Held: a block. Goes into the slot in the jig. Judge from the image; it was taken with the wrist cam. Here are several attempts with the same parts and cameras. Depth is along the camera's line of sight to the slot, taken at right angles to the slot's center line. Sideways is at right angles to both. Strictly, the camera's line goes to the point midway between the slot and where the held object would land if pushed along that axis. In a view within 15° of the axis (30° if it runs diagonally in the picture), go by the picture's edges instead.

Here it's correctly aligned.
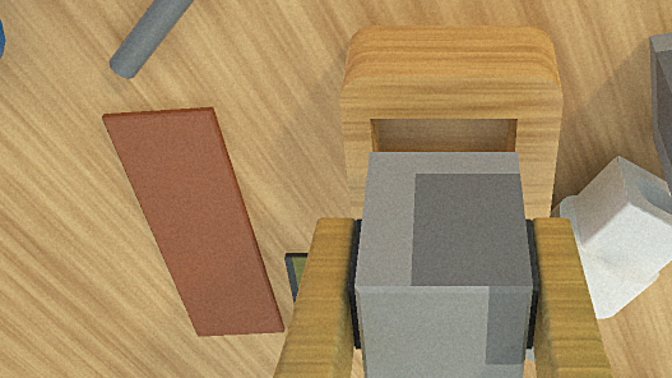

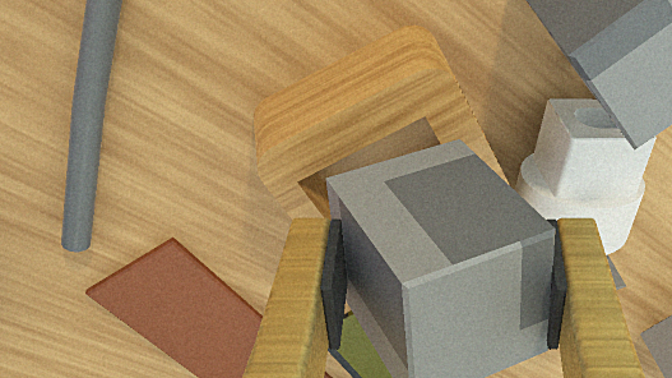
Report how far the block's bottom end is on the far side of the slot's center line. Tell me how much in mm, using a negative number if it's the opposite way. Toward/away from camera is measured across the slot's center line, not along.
-3.0
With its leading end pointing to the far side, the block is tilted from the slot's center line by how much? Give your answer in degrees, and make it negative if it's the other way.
1
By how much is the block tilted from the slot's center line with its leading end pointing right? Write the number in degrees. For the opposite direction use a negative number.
-15
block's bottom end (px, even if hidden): (397, 215)
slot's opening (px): (392, 197)

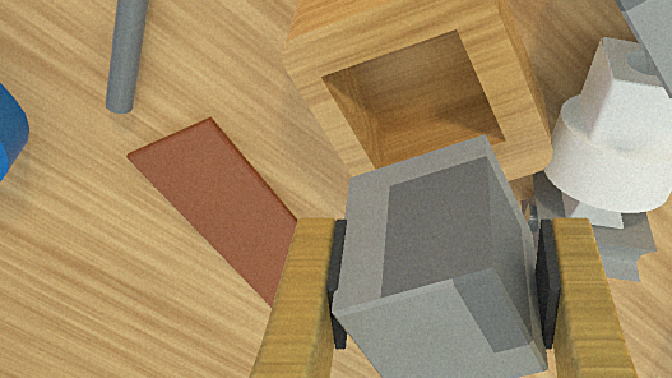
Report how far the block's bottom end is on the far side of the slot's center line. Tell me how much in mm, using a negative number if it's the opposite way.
12.5
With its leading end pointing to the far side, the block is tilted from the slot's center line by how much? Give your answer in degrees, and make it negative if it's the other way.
0
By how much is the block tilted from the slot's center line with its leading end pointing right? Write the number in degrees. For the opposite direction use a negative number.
0
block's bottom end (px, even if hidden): (444, 204)
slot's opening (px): (416, 110)

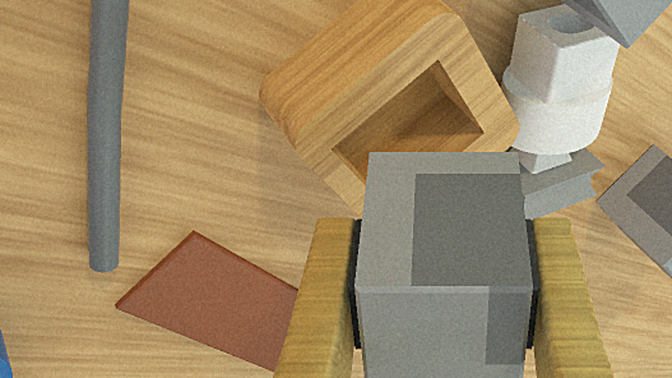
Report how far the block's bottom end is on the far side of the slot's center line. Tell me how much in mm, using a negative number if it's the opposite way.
-5.0
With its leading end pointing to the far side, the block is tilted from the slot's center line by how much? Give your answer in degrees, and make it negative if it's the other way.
19
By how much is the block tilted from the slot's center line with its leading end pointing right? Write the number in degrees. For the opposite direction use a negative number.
26
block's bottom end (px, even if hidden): (443, 204)
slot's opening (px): (412, 140)
